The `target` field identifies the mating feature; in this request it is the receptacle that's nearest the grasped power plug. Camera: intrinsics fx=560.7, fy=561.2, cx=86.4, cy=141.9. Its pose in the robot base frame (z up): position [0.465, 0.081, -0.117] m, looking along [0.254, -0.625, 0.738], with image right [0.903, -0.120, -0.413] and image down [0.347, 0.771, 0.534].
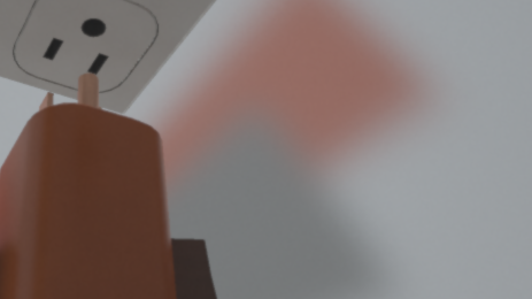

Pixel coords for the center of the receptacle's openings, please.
[83, 43]

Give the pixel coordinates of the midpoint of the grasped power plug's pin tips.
[78, 93]

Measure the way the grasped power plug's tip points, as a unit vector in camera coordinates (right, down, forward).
[0.01, -0.81, 0.59]

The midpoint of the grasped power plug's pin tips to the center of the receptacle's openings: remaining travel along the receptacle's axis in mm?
15.0 mm

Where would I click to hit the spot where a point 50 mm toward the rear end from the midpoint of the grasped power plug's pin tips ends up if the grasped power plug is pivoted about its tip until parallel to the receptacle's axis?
[72, 294]

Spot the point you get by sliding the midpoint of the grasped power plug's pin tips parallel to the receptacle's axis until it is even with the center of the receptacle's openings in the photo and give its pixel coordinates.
[79, 49]

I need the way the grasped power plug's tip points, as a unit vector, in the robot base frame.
[-0.12, -0.99, 0.00]

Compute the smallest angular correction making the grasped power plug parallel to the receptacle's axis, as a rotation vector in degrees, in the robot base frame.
[0, 0, 0]

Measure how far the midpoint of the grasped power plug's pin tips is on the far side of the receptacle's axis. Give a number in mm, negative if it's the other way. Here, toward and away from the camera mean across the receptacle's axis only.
2.1

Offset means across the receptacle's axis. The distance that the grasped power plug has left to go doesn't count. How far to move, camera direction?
2.1 mm toward the camera.

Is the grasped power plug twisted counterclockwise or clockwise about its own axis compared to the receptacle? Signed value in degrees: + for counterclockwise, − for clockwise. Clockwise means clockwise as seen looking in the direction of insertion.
0.6

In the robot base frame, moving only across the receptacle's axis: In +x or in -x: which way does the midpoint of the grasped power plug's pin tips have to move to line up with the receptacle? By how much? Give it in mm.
+x, 0.1 mm
